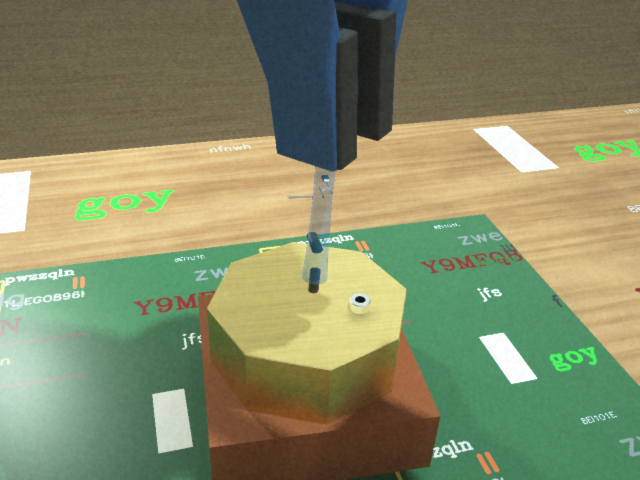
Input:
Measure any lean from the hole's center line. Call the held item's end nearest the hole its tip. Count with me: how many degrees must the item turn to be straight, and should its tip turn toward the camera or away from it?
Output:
5 degrees, away from the camera.
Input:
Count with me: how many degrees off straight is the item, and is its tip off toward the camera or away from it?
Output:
5 degrees, toward the camera.
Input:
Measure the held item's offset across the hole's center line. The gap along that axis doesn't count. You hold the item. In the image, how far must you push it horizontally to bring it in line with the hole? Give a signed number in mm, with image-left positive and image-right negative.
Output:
-17.9 mm
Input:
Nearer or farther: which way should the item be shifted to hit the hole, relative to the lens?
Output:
Farther
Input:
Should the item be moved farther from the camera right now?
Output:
Yes
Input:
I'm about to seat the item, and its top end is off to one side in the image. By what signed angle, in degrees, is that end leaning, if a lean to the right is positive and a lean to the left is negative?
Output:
2°
